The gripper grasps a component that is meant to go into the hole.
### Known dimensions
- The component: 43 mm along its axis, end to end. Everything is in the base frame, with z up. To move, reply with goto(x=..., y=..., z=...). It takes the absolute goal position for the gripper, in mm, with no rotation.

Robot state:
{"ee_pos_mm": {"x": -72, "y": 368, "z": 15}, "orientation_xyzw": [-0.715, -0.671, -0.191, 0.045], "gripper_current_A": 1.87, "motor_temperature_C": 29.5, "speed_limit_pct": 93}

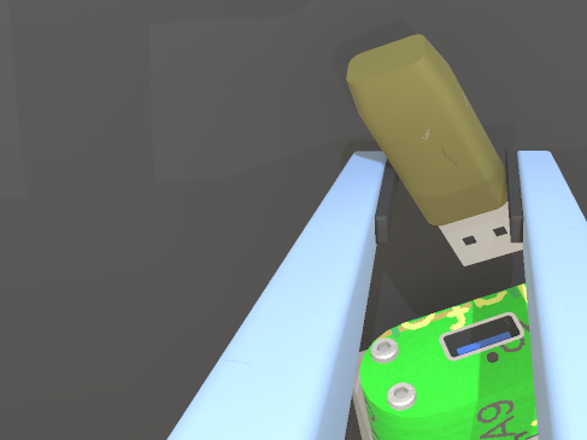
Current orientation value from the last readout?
[-0.715, -0.671, -0.191, 0.045]
